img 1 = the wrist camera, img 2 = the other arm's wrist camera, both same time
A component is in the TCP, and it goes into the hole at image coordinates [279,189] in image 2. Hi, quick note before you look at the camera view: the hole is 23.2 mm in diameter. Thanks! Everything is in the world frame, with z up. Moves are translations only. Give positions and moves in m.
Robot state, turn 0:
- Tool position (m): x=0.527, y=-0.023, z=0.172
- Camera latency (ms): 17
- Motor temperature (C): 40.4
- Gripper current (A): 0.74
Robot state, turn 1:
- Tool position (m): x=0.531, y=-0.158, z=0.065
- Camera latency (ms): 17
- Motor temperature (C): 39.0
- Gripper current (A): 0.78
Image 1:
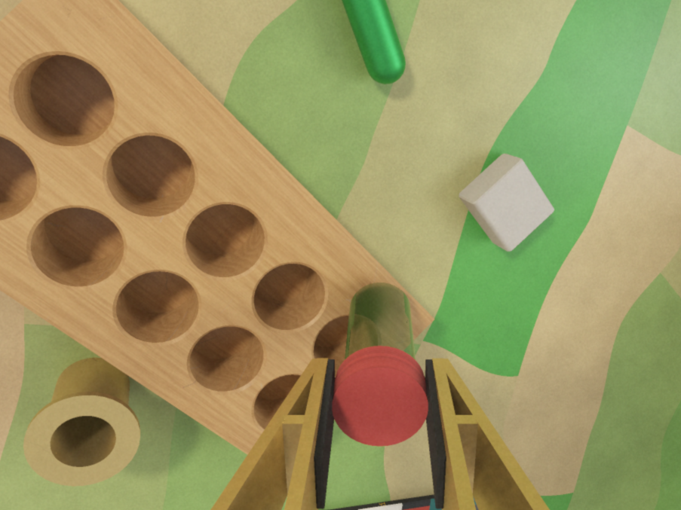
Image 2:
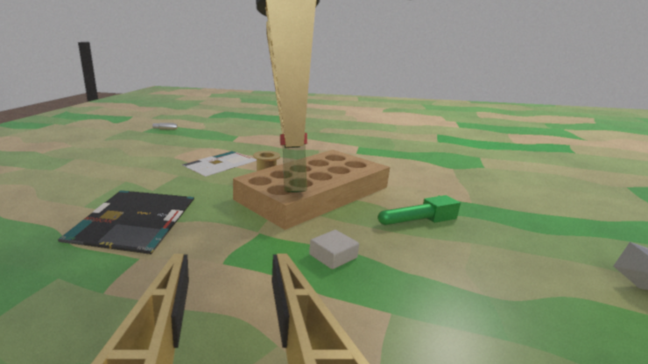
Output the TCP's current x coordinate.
0.531

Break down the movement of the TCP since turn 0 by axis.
x=0.004, y=-0.135, z=-0.107

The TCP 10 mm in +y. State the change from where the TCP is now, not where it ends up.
x=0.000, y=0.010, z=0.000
